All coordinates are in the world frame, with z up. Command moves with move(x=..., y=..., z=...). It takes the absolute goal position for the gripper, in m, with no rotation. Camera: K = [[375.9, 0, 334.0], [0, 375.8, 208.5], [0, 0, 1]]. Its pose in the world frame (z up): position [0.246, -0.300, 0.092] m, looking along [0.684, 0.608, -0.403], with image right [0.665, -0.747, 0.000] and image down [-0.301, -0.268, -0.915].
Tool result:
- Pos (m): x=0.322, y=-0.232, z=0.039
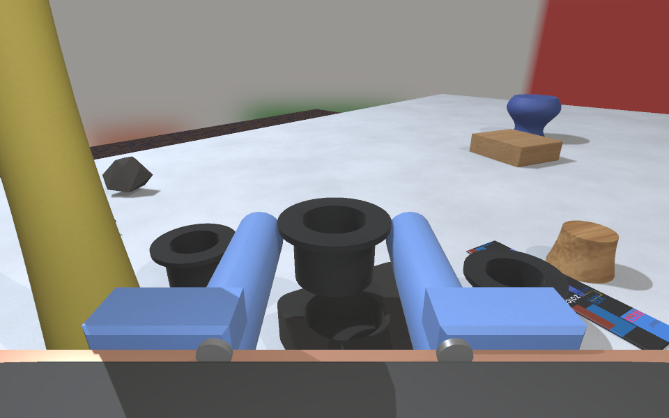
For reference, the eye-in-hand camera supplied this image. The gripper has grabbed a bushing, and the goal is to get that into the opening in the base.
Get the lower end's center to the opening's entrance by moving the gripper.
move(x=0.321, y=-0.237, z=0.027)
